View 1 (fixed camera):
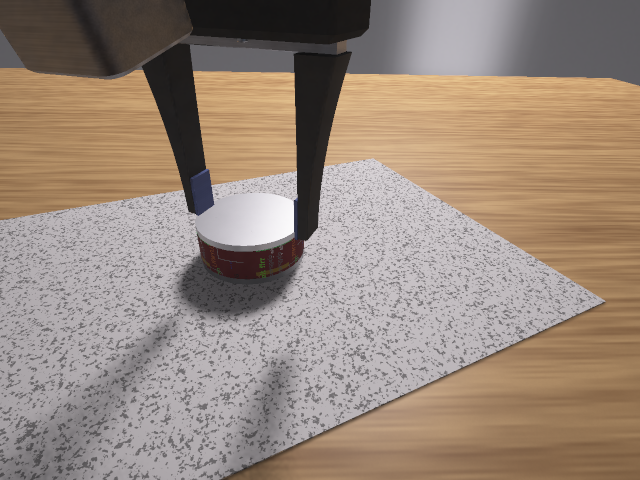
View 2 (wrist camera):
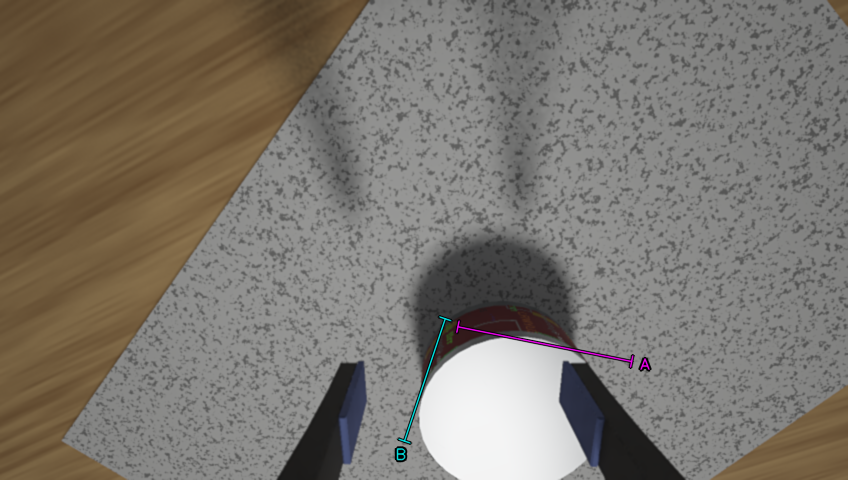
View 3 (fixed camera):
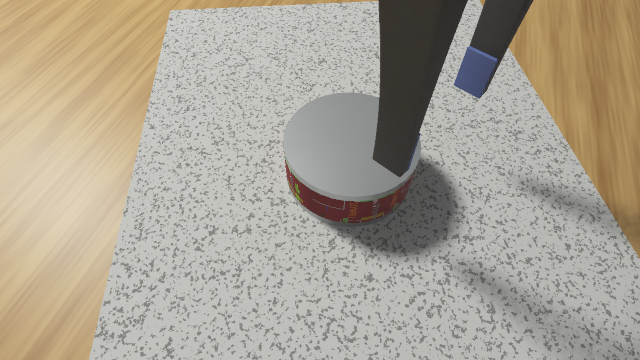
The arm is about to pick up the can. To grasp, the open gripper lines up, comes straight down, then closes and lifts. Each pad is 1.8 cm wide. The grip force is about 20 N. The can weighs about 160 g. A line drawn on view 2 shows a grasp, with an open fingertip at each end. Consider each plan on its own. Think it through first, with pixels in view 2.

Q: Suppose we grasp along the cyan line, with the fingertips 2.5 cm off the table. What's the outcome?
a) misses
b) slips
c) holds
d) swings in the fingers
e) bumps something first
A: Open fingertips: [404, 441] and [445, 318]
Way in: clear.
The fingers overlap it by 1.0 cm from their tips.
They meet a corner or a slope.
That's too steep for friction to hold.
Answer: b

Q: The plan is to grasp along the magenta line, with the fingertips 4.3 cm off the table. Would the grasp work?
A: Open fingertips: [457, 326] and [631, 361]
Way in: clear.
Between the pads: nothing. They close 0.8 cm short of it.
Answer: No
